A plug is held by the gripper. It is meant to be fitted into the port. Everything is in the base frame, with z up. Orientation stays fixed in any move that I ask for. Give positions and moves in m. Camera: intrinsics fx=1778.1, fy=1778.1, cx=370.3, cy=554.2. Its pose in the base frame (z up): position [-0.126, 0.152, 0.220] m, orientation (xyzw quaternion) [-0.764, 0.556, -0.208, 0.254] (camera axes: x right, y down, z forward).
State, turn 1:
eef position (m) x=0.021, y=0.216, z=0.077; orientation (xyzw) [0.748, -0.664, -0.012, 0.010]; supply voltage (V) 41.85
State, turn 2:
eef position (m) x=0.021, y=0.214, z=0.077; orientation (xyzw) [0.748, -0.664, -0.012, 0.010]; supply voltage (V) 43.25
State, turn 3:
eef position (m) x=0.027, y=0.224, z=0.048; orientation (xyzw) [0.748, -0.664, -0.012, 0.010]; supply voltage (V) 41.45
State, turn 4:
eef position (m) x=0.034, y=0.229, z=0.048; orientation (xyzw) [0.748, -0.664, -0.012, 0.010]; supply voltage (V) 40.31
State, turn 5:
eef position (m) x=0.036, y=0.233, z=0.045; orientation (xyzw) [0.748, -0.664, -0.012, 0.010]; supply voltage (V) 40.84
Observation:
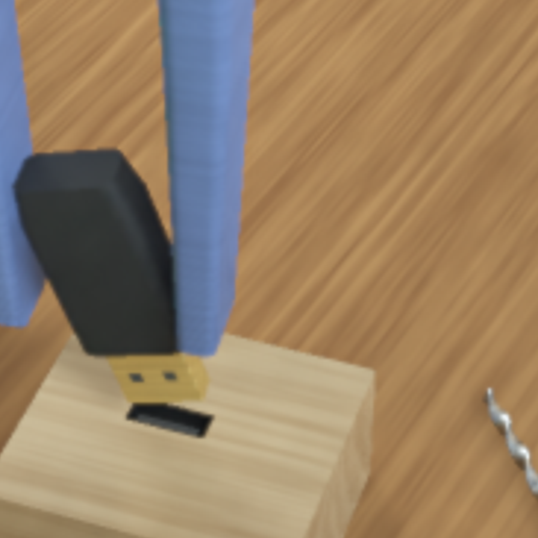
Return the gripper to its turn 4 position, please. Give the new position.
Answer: x=0.034, y=0.229, z=0.048
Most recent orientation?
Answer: [0.748, -0.664, -0.012, 0.010]
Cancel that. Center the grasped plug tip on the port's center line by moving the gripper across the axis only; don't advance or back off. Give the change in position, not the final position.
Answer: x=0.000, y=0.000, z=0.000
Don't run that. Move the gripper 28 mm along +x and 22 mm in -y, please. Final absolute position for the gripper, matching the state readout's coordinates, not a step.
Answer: x=0.064, y=0.211, z=0.045
